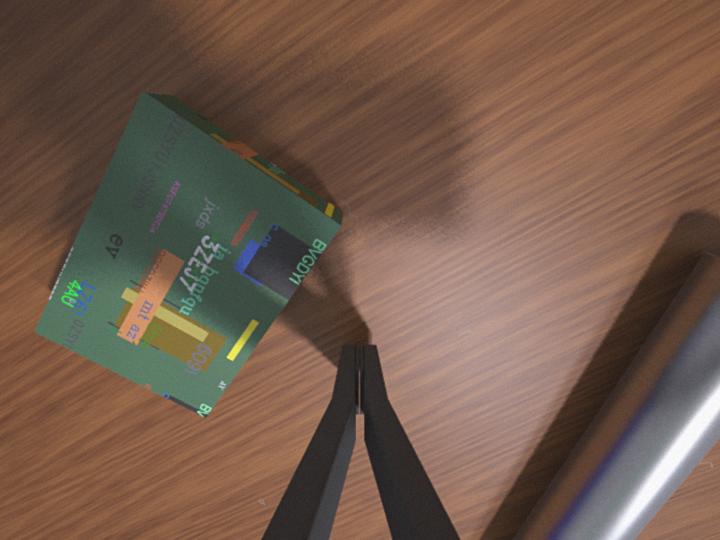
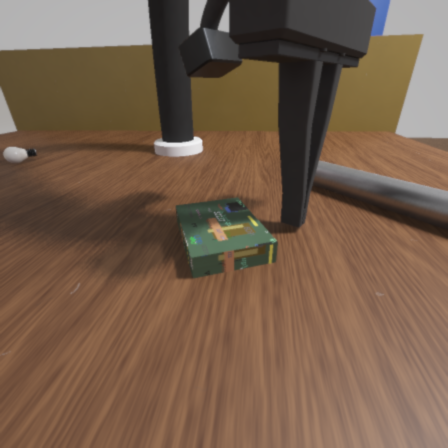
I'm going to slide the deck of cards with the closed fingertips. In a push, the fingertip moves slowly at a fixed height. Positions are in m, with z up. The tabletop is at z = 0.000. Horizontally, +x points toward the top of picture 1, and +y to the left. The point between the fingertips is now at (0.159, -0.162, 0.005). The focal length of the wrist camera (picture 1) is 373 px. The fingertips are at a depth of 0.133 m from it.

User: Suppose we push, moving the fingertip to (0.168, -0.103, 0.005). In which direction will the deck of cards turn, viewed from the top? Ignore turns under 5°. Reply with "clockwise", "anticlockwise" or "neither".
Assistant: clockwise

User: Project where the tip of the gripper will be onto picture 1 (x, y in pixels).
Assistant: (188, 344)

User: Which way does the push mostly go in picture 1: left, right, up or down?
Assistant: left

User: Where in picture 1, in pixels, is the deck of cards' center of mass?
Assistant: (191, 271)

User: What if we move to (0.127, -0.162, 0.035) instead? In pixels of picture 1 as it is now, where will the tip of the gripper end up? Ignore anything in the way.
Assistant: (359, 509)
